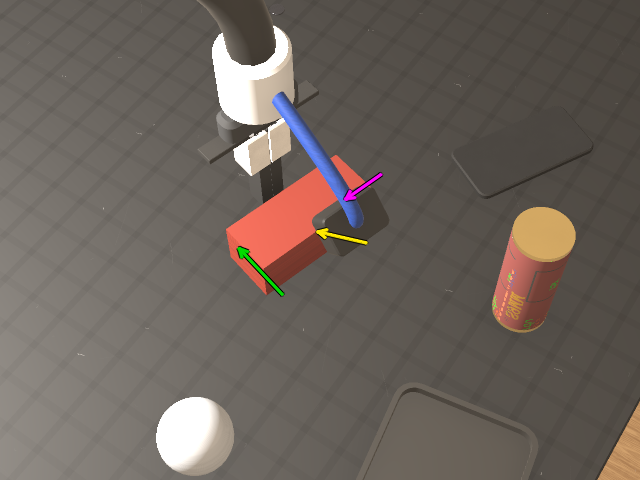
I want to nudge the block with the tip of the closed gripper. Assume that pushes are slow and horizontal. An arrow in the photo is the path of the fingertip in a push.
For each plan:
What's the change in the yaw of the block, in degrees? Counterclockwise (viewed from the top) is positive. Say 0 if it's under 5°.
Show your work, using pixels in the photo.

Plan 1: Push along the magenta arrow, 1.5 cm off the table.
Center of mass: (301, 224)
Path: (380, 174) to (346, 199)
The line of the push goes through the center of mass.
That leaves almost no lever to turn it.
Answer: 0
